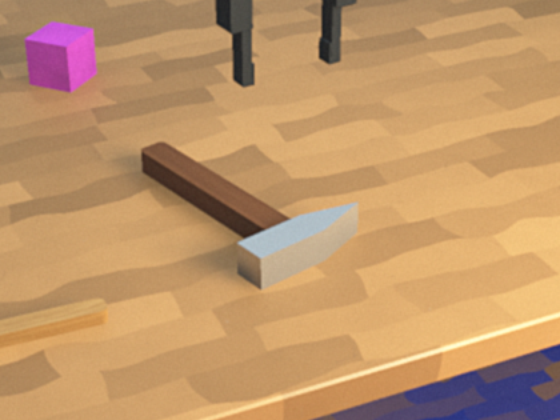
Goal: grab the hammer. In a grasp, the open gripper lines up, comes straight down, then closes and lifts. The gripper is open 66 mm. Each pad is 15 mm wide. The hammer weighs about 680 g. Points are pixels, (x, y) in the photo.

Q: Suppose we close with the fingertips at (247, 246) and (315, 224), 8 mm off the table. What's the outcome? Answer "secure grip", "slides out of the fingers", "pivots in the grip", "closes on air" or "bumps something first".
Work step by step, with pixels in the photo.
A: Way in: clear.
The fingers overlap it by 14 mm from their tips.
Width at the pads: 27 mm
Once gripped, the pads press on it head-on.
Weight: about 680 g
Center of mass: (285, 240), 18 mm horizontally from the middle of where it's gripped
The pads can hold that.
Answer: secure grip
